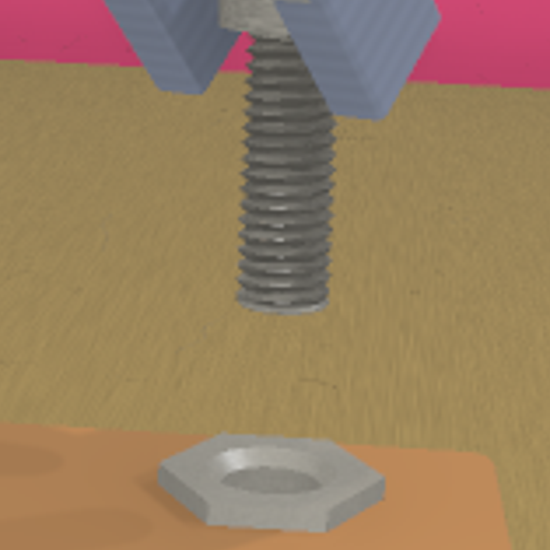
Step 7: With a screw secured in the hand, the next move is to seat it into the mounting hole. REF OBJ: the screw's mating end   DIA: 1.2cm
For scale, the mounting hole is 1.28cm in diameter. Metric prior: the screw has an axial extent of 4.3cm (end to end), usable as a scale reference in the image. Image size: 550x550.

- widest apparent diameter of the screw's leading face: 91 px
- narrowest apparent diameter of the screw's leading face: 22 px
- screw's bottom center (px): (282, 303)
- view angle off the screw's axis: 76°
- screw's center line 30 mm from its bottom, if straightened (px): (294, 66)
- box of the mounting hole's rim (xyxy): [222, 452, 320, 488]
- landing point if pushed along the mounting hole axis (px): (273, 477)

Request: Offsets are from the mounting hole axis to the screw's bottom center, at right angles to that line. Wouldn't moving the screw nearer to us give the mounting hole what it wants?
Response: No

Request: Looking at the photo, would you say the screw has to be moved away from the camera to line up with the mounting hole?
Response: Yes
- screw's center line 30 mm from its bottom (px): (292, 65)
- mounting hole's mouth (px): (271, 469)
